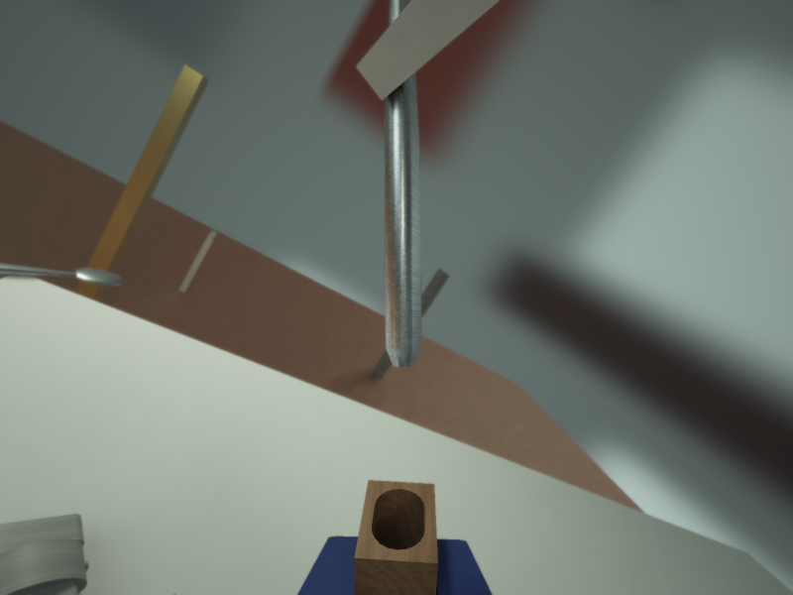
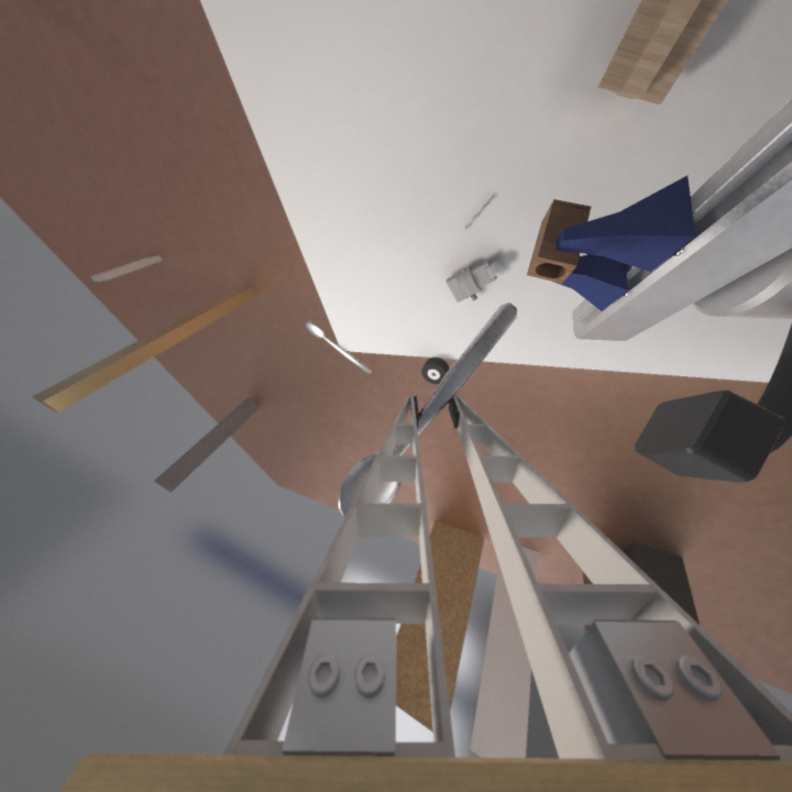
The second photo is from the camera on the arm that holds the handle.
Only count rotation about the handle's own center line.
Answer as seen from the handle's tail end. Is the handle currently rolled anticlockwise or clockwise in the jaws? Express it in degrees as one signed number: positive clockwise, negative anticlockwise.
9

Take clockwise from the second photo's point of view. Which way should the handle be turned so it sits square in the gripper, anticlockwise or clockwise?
anticlockwise

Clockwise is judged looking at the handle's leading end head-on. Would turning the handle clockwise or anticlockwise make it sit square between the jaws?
clockwise
